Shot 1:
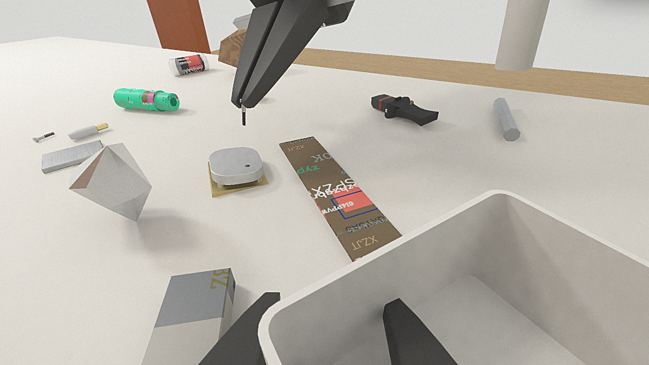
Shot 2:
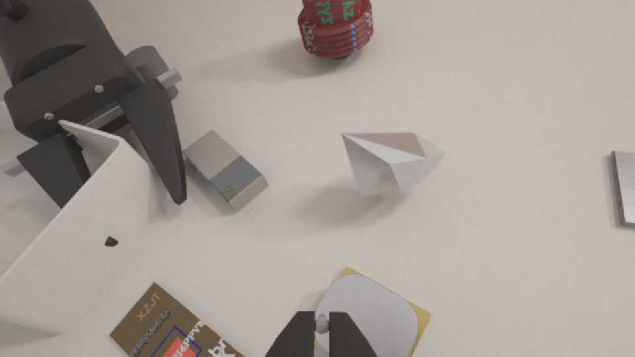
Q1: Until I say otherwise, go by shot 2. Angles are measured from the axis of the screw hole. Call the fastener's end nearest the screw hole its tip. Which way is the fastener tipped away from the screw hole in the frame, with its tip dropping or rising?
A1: rising
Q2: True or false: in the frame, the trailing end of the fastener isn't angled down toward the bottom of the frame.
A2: False
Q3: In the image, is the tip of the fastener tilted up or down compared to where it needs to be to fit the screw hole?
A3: up
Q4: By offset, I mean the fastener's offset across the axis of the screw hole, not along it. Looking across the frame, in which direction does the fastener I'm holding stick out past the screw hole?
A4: To the right.
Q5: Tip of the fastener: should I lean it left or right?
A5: Right.
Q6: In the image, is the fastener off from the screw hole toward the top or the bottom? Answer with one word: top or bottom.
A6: bottom
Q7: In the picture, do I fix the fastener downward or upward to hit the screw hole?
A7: Fix it upward in the picture.
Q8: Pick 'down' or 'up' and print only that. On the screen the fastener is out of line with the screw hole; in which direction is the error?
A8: down
